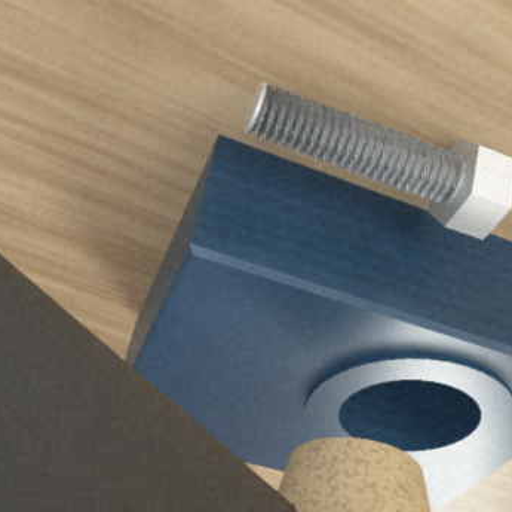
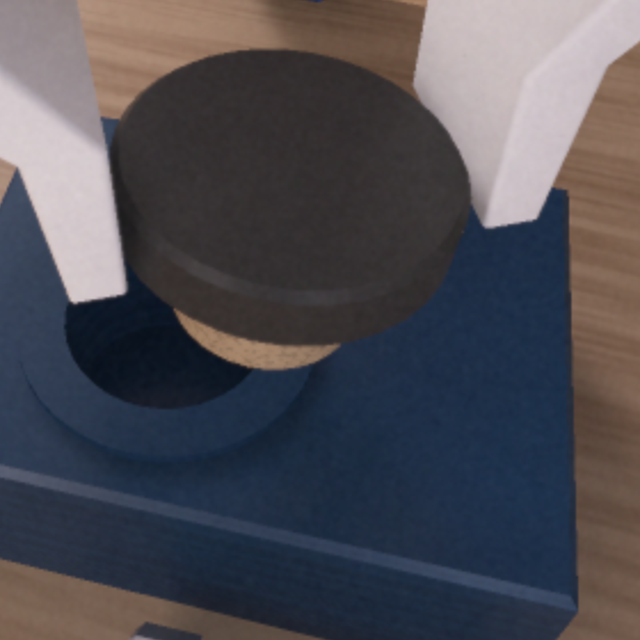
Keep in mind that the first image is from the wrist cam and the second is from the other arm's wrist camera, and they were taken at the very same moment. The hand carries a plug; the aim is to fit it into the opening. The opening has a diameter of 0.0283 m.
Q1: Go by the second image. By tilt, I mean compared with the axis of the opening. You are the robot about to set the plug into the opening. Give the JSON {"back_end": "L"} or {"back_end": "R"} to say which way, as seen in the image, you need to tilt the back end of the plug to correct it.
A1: {"back_end": "L"}

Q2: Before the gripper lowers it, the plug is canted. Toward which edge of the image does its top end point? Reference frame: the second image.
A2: Right

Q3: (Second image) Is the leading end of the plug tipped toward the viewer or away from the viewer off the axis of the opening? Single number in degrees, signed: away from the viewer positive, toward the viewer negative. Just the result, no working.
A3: -2.5

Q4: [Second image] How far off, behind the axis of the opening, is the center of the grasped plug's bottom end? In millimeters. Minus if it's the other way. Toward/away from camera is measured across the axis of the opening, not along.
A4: -4.5

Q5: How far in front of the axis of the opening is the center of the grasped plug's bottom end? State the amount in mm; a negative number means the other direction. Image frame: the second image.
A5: 4.5
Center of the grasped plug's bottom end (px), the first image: (355, 468)
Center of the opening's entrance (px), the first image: (409, 418)
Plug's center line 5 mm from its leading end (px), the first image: (353, 499)
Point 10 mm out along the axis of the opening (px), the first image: (413, 469)
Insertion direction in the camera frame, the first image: [0.05, -0.63, 0.77]
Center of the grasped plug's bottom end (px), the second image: (263, 290)
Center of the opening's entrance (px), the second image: (166, 318)
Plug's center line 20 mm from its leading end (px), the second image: (285, 177)
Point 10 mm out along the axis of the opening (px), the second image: (165, 274)
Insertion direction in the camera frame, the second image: [0.04, 0.67, 0.74]
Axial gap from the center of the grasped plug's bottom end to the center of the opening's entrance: 13.7 mm
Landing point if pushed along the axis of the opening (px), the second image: (257, 350)
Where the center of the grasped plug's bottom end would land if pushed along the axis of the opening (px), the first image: (354, 396)

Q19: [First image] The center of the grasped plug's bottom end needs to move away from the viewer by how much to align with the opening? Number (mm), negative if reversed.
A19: 8.4

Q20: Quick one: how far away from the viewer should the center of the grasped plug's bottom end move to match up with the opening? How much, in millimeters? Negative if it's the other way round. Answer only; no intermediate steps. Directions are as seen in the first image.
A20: 8.4
